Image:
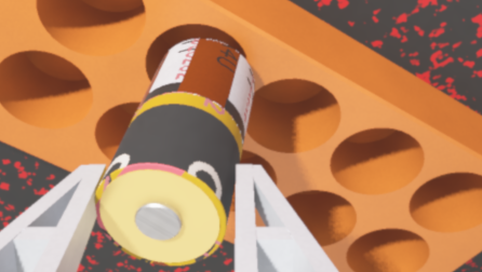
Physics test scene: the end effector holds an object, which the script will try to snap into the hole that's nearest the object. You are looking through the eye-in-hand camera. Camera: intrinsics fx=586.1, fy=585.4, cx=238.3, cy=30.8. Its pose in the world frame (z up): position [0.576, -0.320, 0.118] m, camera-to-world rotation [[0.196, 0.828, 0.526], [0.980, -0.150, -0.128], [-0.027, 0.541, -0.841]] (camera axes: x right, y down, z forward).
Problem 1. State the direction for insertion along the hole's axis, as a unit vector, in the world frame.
[0.00, 0.00, -1.00]

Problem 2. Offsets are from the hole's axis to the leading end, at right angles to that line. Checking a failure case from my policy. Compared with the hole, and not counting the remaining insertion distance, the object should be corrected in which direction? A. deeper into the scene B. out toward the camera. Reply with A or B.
B

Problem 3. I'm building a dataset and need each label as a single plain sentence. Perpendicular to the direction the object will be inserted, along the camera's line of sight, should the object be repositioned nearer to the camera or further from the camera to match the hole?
It should be repositioned nearer to the camera.

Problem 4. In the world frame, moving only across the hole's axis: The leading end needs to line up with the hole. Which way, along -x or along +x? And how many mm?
2 mm -x

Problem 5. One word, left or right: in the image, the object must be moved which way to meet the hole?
left

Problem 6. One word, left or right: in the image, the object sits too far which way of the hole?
right

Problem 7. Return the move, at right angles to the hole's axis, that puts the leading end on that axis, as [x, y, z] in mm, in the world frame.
[-2.3, -2.3, 0.0]

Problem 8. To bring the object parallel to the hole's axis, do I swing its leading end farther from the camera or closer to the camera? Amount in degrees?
5 degrees closer

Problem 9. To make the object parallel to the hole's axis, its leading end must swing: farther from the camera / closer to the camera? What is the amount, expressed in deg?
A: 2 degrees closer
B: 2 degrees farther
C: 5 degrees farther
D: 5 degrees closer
D
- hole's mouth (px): x=196, y=67
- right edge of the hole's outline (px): x=248, y=74
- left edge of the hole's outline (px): x=145, y=60
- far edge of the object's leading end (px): x=200, y=120
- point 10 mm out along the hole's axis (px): x=193, y=90
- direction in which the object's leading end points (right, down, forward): [0.13, -0.45, 0.88]
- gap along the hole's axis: 4 mm
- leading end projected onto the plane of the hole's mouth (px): x=207, y=73
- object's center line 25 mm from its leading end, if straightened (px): x=198, y=147
